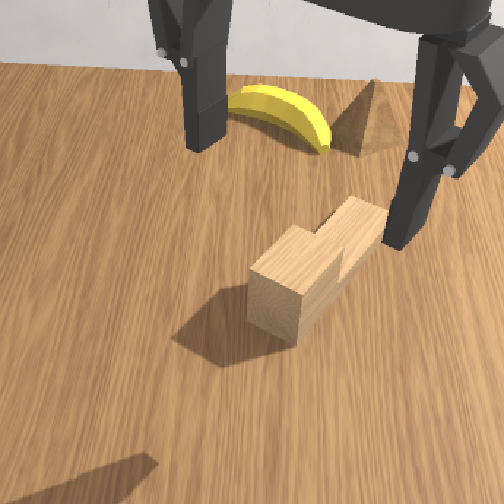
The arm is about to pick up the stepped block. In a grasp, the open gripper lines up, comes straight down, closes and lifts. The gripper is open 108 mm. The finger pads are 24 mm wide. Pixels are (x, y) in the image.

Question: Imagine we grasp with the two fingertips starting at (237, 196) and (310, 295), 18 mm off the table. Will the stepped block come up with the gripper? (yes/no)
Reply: no
